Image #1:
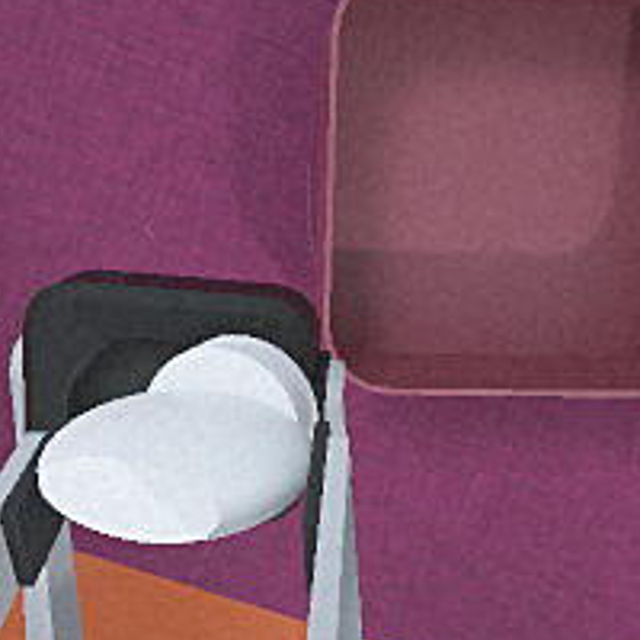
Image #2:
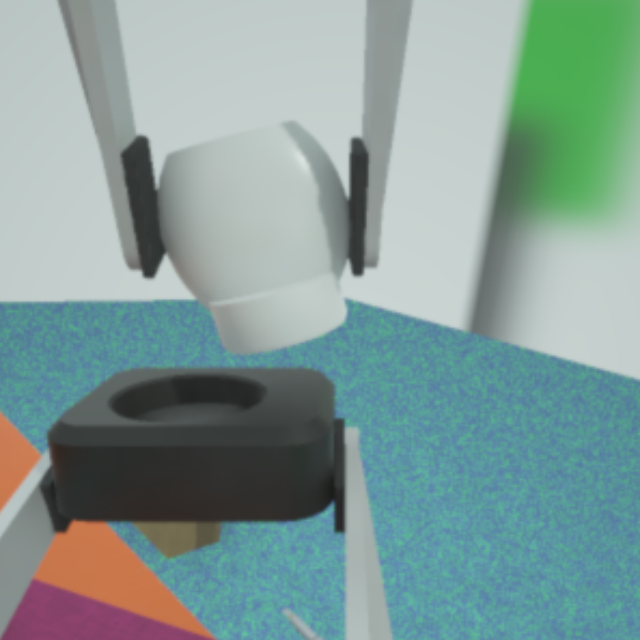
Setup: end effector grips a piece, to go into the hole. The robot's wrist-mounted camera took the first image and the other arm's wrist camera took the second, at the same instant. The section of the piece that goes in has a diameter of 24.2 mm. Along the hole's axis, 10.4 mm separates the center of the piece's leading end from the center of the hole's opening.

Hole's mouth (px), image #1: (147, 419)
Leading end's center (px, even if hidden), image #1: (245, 411)
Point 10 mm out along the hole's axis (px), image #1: (130, 439)
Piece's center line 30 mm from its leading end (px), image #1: (147, 484)
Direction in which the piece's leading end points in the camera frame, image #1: [0.27, -0.25, 0.93]
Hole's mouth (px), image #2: (189, 395)
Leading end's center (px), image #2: (286, 332)
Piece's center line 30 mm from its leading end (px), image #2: (239, 168)
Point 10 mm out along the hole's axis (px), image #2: (185, 342)
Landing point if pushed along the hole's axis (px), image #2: (287, 385)
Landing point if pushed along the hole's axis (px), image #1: (255, 392)
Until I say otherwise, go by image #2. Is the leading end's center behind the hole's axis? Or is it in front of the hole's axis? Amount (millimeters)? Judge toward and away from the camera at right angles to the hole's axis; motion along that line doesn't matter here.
Behind, 2.8 mm
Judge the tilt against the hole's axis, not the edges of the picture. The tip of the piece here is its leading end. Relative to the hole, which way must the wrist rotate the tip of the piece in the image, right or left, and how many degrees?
Left, 14 degrees
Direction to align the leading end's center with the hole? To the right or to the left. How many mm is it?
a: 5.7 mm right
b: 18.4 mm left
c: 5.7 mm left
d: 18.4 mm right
b
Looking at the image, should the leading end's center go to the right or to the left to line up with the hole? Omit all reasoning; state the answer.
Left
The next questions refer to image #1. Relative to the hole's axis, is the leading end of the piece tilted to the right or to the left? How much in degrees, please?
Right, 14 degrees
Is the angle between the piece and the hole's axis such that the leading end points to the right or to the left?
Right
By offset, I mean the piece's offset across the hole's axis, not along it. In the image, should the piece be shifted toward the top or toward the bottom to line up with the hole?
Toward the bottom
